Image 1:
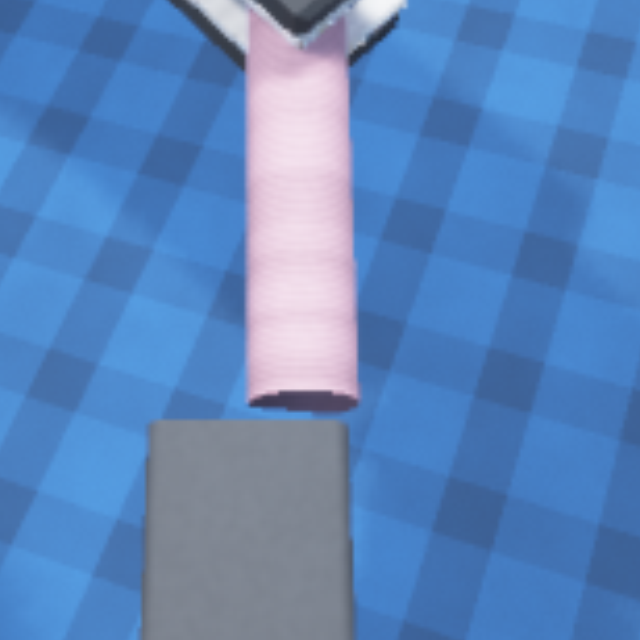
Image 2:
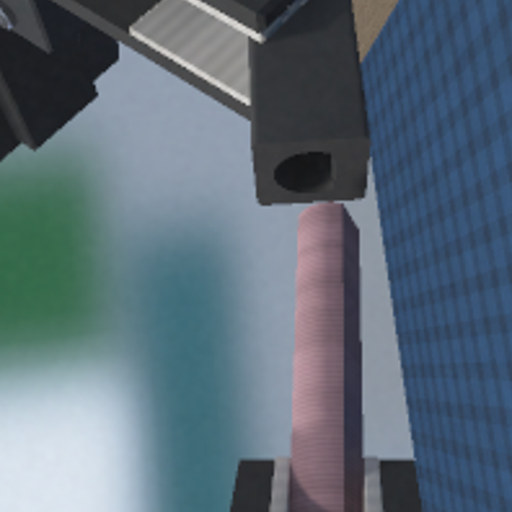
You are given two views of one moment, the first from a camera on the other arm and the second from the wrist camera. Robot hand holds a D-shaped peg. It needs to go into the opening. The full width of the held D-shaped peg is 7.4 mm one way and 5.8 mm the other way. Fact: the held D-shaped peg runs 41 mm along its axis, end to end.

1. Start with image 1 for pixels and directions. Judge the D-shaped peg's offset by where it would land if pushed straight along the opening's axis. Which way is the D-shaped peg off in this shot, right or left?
It's off to the right.
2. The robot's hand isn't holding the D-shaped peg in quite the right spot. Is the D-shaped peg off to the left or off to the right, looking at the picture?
It's off to the right.
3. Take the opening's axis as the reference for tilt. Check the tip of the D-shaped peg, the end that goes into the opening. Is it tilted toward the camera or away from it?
Away from it
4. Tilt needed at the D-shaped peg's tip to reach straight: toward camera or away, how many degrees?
Toward, 5°
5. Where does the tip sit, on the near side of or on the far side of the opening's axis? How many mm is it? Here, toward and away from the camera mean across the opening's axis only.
Far side, 2.1 mm
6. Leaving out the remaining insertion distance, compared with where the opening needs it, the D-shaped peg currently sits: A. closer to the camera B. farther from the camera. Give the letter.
B
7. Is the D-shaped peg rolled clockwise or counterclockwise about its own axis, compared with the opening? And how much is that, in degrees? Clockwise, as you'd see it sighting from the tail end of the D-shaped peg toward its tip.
Counterclockwise, 19°
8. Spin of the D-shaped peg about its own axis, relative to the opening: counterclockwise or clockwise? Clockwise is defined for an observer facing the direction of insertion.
Counterclockwise
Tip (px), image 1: (303, 403)
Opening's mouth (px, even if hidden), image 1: (247, 450)
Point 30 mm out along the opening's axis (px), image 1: (247, 56)
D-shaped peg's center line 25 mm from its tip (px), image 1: (297, 70)
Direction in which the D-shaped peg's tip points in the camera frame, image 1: [0.00, 0.91, -0.42]
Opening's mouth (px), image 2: (311, 173)
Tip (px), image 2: (332, 220)
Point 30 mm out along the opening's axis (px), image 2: (334, 465)
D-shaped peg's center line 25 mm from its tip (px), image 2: (331, 461)
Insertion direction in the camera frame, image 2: [-0.08, -0.80, 0.59]
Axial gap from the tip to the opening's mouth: 3.7 mm
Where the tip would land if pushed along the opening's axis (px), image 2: (329, 190)
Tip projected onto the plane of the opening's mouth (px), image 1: (304, 459)
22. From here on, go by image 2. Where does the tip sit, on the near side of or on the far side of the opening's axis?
Far side
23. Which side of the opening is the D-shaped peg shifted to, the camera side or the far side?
The far side, 3.8 mm.
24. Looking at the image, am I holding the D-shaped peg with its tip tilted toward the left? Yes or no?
No
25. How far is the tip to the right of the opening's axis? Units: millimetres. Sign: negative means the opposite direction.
1.8
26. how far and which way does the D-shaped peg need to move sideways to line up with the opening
1.8 mm left
